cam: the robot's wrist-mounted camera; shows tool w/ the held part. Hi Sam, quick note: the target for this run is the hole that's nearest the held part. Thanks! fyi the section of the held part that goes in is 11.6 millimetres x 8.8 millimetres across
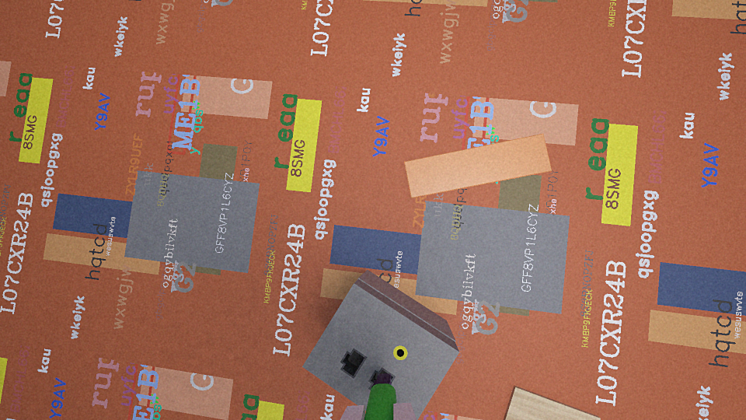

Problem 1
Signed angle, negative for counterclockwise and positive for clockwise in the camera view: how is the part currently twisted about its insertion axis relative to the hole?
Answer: -37°

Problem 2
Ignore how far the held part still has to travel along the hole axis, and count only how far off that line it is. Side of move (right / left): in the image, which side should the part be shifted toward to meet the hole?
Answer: Left

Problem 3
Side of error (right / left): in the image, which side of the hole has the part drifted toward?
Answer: Right

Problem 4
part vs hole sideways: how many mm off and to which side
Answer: 2.0 mm, right

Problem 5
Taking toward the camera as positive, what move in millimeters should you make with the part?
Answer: -5.2 mm

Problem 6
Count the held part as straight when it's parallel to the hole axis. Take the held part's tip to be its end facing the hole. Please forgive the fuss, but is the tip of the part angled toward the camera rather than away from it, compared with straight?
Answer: Yes

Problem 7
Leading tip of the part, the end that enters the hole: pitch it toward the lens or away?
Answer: Away

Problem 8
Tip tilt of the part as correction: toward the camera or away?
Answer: As correction, the tip should be tilted 3° away from the camera.
